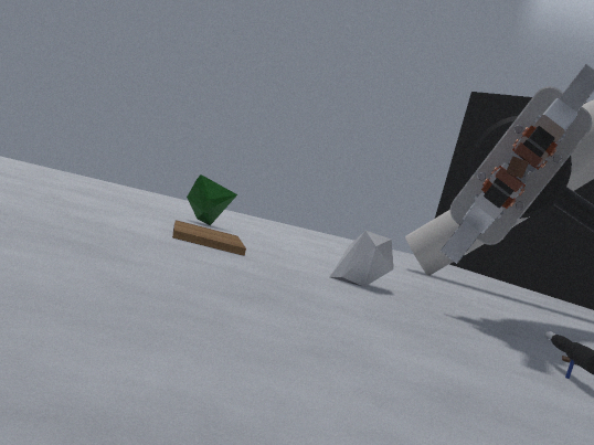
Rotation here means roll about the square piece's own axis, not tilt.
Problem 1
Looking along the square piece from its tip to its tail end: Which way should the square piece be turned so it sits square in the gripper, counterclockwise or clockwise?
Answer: Clockwise
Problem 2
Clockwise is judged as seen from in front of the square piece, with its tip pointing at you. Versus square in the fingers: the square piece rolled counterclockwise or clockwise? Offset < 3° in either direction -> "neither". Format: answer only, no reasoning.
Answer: Counterclockwise
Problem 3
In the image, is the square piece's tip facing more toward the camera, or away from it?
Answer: Toward
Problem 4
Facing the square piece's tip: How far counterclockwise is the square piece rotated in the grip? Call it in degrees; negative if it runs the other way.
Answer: 15.8
